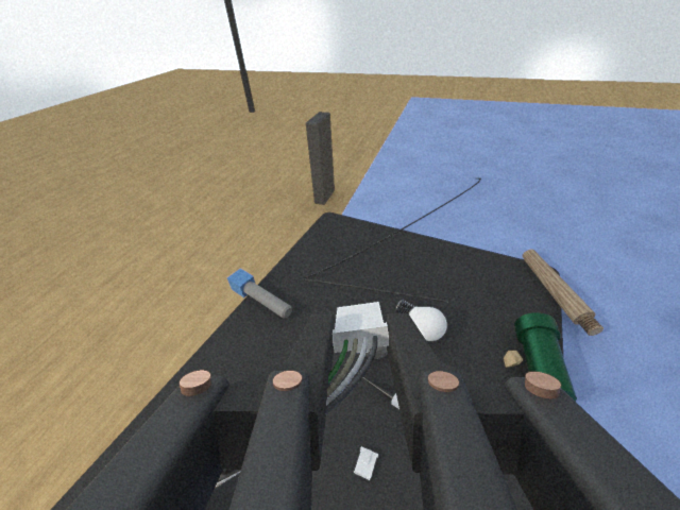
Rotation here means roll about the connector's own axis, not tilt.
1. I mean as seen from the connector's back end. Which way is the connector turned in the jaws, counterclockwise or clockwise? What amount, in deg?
8 degrees counterclockwise

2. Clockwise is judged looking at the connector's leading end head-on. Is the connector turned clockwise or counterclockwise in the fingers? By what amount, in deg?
8 degrees clockwise

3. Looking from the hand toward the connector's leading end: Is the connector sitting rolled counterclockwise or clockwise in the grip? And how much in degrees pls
8 degrees counterclockwise
